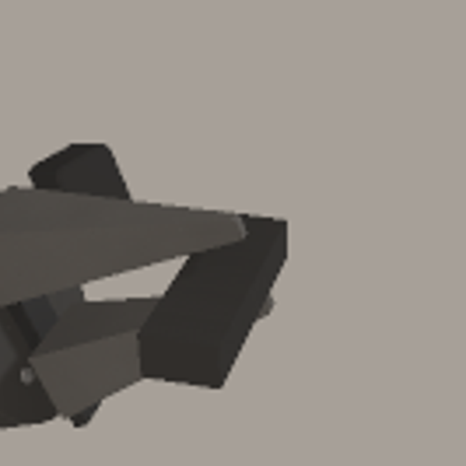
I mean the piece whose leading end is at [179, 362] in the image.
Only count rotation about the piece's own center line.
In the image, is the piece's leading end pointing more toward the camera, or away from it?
Toward
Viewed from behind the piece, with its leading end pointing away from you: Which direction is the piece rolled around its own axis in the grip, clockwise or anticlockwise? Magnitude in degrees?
Anticlockwise, 20°
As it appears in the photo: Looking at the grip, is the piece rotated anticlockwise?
No
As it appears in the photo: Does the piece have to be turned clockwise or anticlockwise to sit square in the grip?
Anticlockwise
